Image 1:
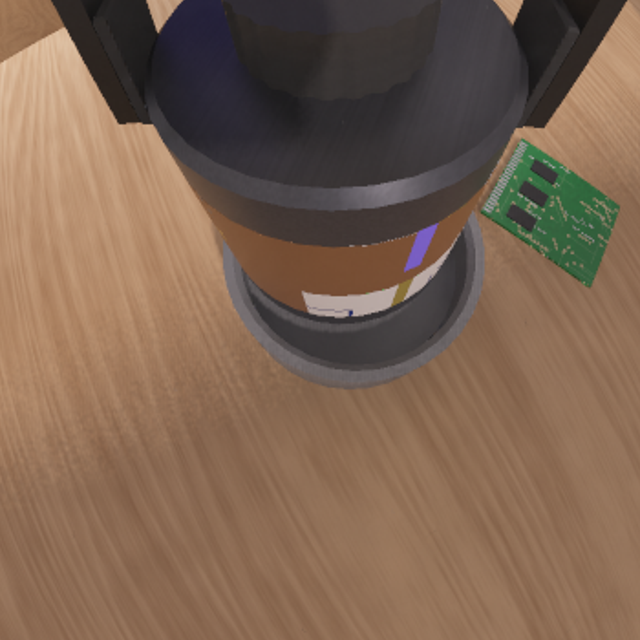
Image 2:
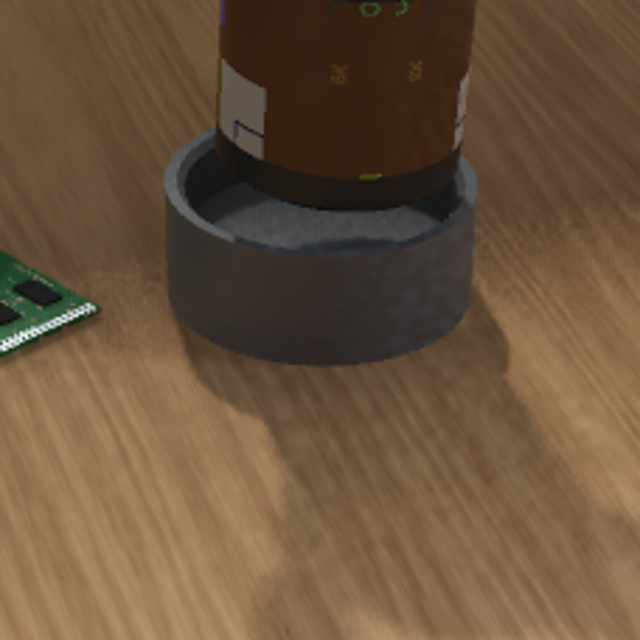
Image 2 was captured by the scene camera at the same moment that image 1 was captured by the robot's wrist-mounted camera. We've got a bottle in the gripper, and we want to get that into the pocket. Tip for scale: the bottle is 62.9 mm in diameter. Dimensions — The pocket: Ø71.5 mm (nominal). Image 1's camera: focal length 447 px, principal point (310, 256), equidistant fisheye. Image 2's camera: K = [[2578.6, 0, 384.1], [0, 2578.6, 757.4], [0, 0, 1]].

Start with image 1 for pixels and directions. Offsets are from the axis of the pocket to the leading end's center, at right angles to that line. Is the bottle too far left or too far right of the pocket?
left

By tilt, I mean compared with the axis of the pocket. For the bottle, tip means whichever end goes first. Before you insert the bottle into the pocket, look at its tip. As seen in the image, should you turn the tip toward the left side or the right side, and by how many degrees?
The left side, 3 degrees

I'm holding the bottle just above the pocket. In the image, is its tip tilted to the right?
Yes

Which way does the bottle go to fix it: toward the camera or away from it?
Toward the camera, 4.1 mm.

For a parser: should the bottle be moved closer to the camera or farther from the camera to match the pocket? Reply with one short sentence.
It should be moved closer to the camera.
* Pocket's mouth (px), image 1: (356, 245)
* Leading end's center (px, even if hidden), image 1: (341, 217)
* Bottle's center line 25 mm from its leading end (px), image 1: (339, 172)
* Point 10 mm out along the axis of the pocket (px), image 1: (358, 232)
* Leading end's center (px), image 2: (337, 156)
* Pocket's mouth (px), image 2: (321, 180)
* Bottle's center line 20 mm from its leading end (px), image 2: (342, 84)
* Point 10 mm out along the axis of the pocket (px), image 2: (322, 144)
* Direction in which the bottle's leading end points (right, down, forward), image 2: [-0.08, 0.76, 0.64]
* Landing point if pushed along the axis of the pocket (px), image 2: (336, 190)
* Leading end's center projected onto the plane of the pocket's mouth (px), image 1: (340, 231)

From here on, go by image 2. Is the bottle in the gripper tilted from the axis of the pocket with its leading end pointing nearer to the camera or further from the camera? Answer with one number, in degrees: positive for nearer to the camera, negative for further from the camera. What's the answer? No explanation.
0
